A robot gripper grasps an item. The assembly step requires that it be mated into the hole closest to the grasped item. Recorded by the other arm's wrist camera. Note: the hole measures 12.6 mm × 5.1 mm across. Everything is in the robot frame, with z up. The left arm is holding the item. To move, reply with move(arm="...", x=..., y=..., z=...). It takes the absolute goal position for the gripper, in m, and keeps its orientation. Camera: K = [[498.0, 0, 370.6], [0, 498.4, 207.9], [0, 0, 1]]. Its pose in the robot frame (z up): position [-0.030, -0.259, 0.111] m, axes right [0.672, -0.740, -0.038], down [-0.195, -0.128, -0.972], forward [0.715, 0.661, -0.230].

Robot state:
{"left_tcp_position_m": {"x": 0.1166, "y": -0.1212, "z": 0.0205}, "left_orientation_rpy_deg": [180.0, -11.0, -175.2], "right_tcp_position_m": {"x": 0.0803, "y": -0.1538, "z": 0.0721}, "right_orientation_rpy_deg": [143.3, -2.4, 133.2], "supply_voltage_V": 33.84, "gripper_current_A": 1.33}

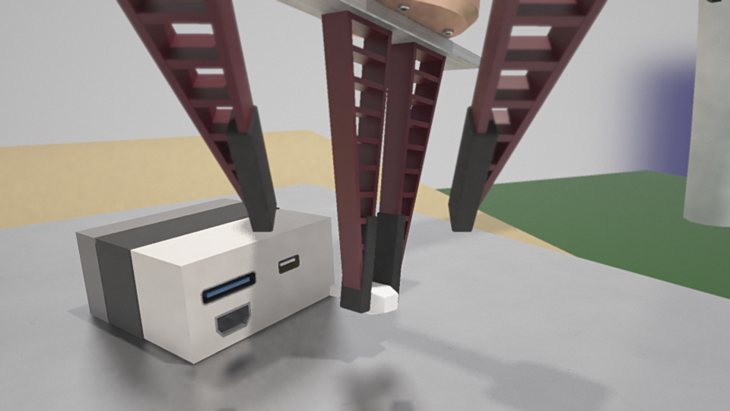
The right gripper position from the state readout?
{"x": 0.0803, "y": -0.1538, "z": 0.0721}
